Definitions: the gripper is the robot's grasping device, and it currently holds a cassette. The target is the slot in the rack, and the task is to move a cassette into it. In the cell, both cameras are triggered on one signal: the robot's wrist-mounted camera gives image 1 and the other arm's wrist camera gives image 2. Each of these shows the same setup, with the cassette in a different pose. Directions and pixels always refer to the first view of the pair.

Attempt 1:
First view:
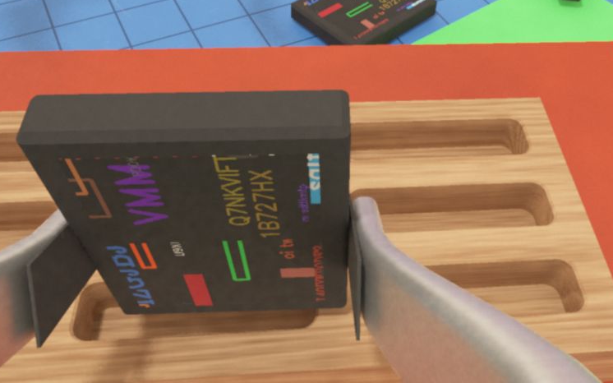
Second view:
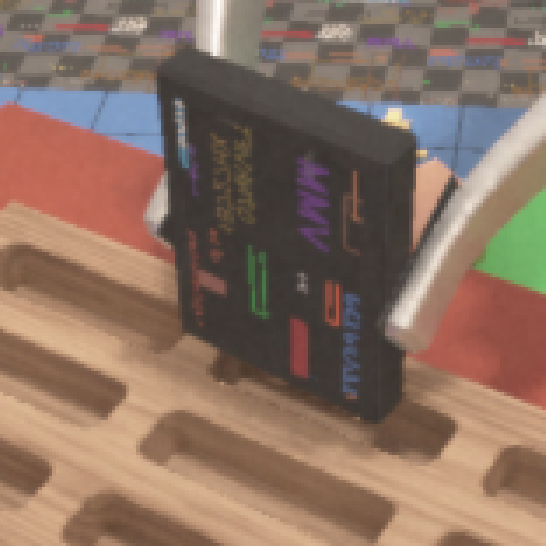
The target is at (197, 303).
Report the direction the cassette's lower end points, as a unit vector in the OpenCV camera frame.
[-0.02, 0.63, 0.78]

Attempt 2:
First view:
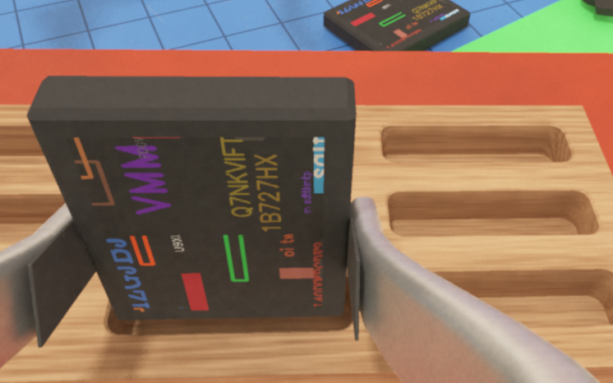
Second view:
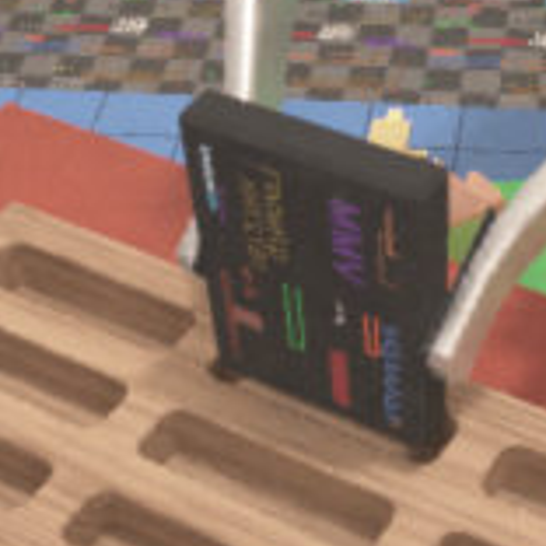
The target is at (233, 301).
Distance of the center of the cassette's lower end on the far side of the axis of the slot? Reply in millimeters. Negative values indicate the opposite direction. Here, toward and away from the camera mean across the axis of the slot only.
0
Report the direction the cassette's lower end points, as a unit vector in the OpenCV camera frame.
[-0.05, 0.70, 0.71]

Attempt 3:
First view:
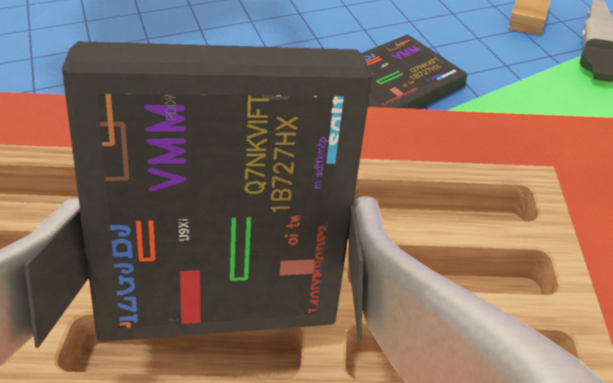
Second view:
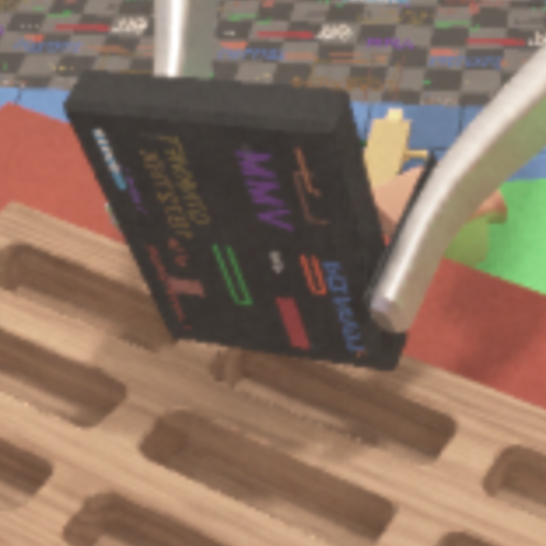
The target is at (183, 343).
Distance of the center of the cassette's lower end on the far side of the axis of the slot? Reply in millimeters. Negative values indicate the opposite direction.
-4
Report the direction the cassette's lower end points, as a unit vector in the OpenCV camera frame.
[-0.12, 0.85, 0.52]

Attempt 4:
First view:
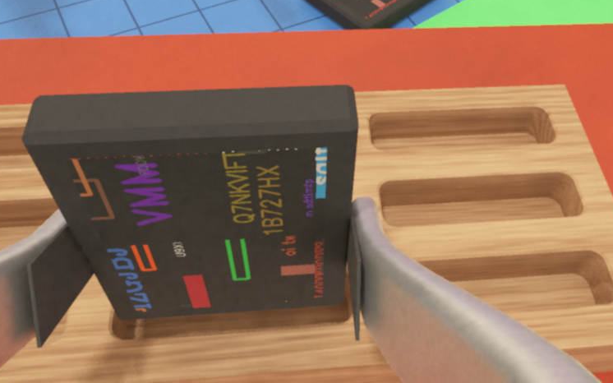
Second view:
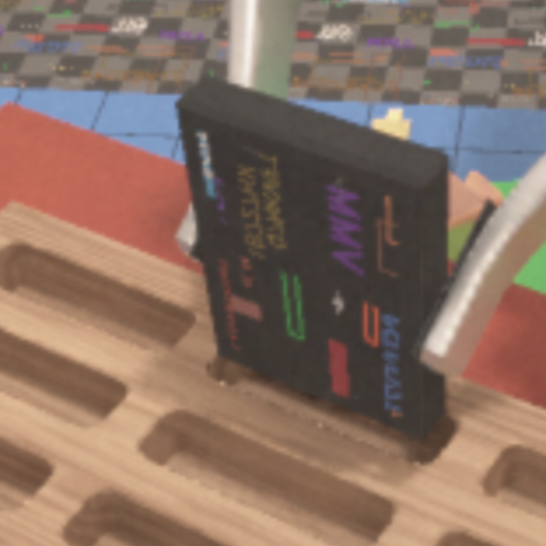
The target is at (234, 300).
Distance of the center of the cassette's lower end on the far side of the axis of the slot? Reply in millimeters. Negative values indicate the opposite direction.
0
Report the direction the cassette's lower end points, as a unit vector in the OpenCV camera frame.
[-0.05, 0.64, 0.77]

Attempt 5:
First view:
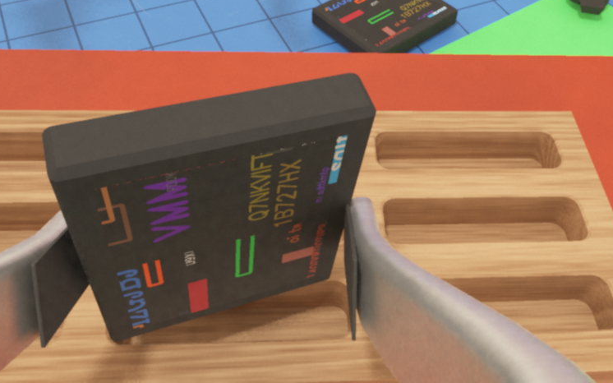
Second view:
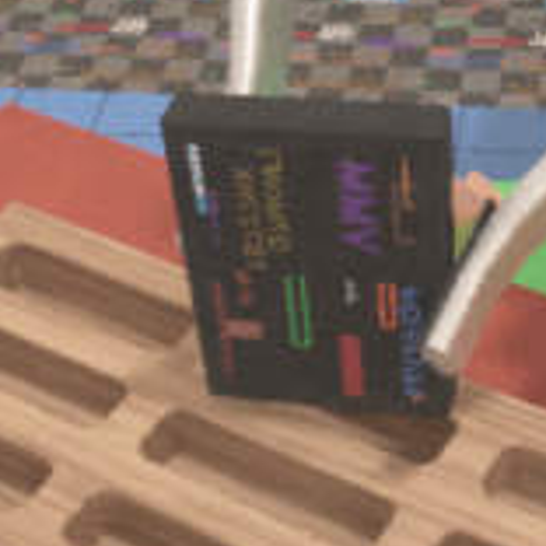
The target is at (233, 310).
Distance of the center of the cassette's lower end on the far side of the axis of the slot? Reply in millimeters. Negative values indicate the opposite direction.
+3
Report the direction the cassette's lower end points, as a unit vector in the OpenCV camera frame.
[-0.16, 0.61, 0.78]

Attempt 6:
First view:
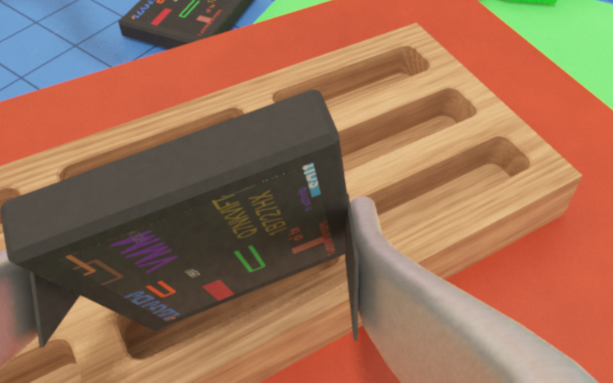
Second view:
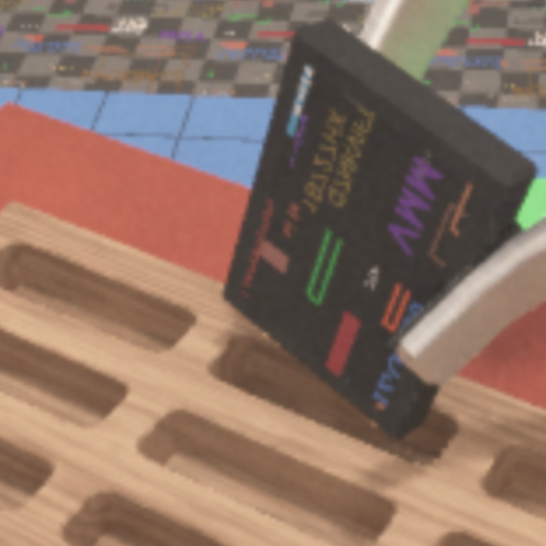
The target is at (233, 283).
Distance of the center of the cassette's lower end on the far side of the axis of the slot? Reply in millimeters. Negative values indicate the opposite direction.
-1
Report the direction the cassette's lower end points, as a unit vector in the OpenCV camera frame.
[0.04, 0.43, 0.90]
